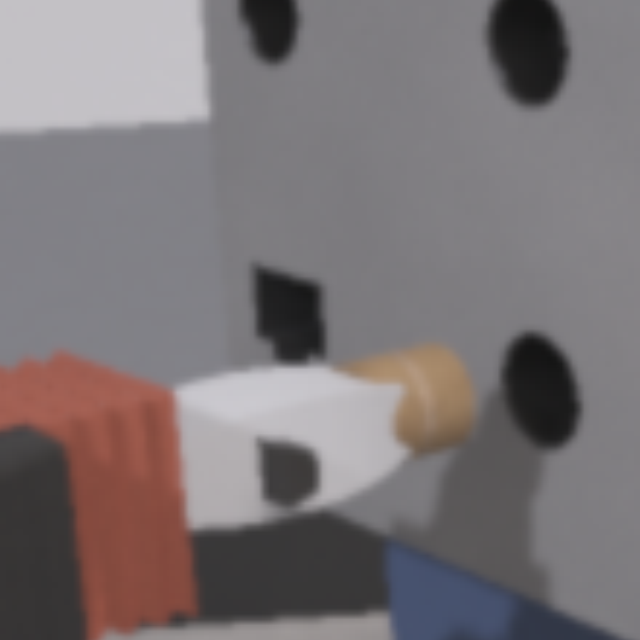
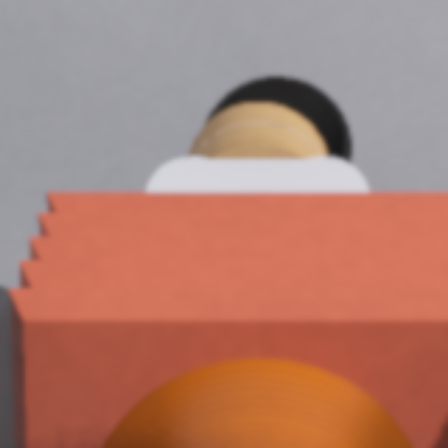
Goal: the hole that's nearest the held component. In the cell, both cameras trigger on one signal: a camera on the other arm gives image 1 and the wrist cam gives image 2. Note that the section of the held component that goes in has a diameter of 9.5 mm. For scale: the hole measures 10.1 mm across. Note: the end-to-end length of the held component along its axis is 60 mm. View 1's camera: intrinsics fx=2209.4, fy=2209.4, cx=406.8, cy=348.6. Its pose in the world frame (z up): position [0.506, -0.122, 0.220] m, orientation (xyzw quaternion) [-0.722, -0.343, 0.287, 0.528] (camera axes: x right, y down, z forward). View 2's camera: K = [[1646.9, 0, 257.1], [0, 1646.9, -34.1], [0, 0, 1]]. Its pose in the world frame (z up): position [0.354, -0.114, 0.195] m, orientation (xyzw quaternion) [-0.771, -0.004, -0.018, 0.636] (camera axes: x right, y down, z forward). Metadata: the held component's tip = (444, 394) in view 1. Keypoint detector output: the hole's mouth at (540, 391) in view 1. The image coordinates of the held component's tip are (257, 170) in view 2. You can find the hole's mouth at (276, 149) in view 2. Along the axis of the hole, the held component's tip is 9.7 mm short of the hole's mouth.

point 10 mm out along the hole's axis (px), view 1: (453, 416)
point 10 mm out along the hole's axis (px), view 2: (280, 194)
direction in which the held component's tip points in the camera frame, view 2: [0.00, -0.18, 0.98]
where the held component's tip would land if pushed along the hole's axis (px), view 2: (255, 128)
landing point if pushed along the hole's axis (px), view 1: (528, 371)
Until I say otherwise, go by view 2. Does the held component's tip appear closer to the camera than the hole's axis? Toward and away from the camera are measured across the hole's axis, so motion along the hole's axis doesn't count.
yes
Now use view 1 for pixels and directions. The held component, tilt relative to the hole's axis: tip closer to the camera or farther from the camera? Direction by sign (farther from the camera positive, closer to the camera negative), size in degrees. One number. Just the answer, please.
-1
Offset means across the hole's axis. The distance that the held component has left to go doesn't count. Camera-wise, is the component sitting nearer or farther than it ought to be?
farther
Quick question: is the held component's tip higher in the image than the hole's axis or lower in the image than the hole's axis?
higher
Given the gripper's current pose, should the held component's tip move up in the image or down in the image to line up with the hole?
down
